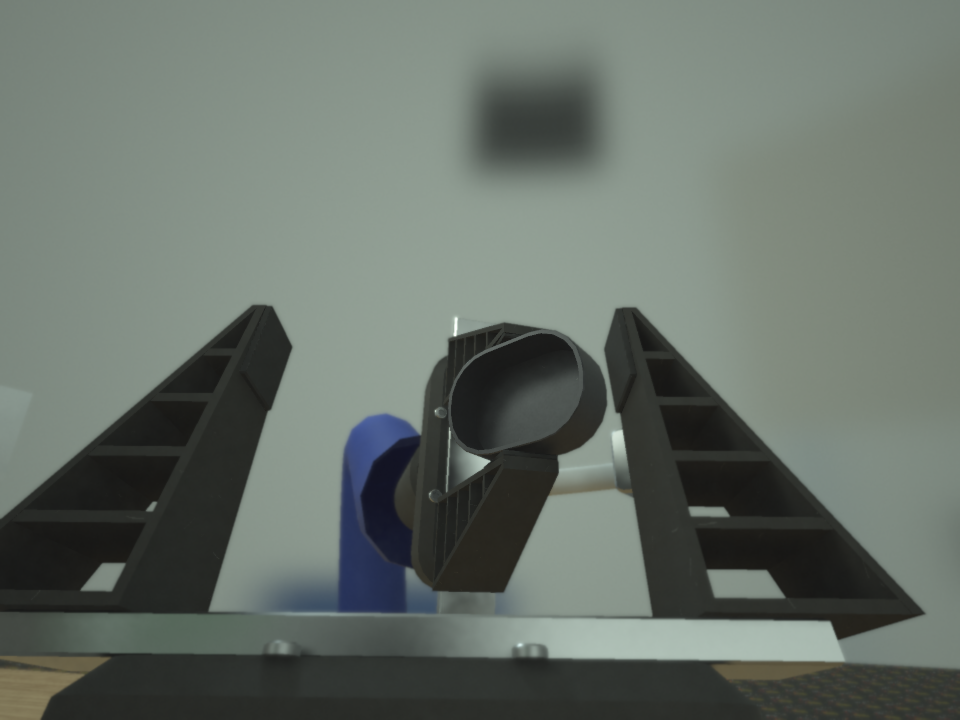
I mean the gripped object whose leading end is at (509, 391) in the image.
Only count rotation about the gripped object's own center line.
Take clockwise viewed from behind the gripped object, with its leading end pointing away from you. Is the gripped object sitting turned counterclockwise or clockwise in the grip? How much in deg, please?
5.0° clockwise
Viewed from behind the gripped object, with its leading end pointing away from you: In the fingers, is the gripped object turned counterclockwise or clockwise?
clockwise
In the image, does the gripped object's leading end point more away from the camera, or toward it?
toward
